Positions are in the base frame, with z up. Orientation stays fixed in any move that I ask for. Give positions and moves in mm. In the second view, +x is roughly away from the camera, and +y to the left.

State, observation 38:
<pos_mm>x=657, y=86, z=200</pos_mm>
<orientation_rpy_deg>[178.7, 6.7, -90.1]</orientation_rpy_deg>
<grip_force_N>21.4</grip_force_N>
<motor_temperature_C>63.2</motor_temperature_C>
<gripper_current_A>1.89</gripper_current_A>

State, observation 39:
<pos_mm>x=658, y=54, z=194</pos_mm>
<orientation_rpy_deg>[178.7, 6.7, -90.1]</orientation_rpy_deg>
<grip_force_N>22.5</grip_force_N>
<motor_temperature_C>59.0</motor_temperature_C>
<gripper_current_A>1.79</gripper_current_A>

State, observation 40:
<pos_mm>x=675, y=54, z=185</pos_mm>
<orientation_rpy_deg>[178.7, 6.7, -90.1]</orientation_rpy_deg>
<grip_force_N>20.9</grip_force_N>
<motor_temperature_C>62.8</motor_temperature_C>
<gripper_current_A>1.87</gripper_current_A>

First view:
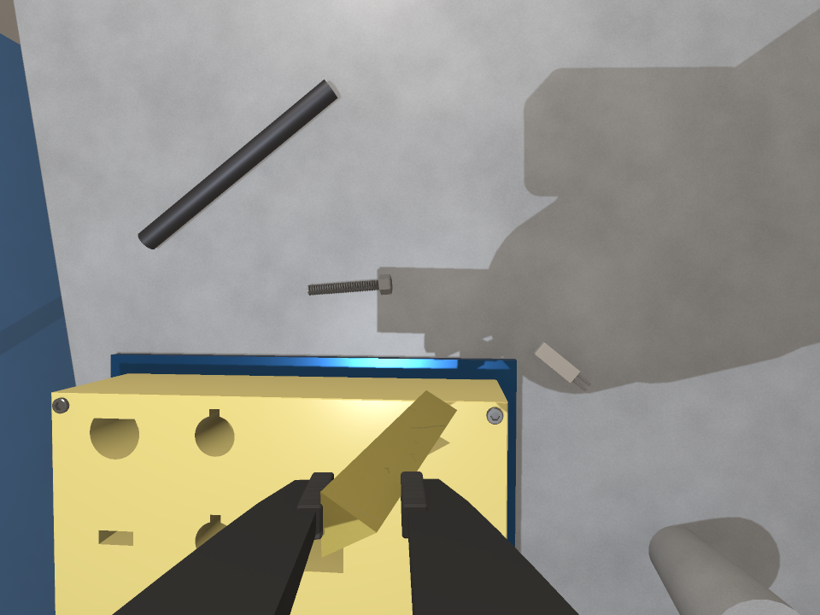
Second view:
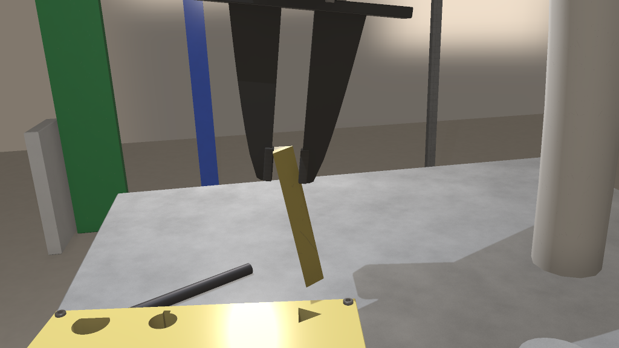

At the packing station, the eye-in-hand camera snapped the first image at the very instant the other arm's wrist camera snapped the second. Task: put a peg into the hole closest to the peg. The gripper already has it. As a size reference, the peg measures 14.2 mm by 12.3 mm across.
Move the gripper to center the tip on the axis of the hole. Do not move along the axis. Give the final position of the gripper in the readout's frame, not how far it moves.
x=657, y=59, z=185
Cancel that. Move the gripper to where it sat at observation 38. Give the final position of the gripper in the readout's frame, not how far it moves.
x=657, y=86, z=200
